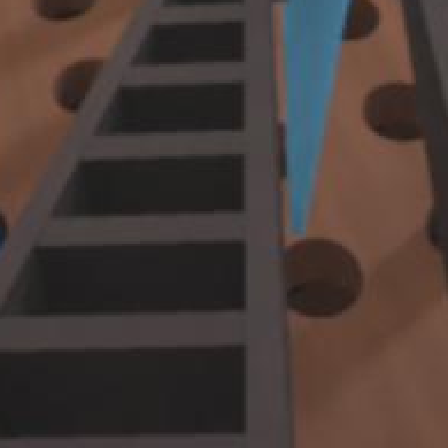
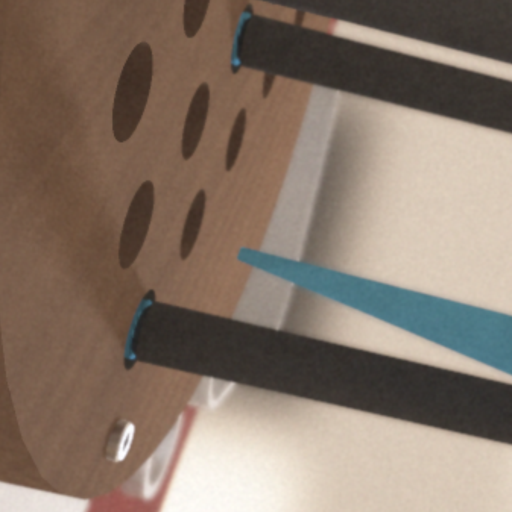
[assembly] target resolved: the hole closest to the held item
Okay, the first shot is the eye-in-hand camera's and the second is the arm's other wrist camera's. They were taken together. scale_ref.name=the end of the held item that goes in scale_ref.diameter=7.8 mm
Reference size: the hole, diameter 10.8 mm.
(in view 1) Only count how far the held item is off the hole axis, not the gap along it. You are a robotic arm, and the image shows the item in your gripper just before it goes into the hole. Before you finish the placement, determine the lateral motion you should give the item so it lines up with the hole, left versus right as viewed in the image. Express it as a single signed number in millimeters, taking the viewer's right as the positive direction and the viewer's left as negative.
+2.0 mm
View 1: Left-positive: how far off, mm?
2.0 mm
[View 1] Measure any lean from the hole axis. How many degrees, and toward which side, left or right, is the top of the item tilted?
6 degrees, right
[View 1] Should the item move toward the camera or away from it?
away
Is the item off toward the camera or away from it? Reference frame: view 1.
toward
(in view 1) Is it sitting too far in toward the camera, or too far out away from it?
Too far in toward the camera
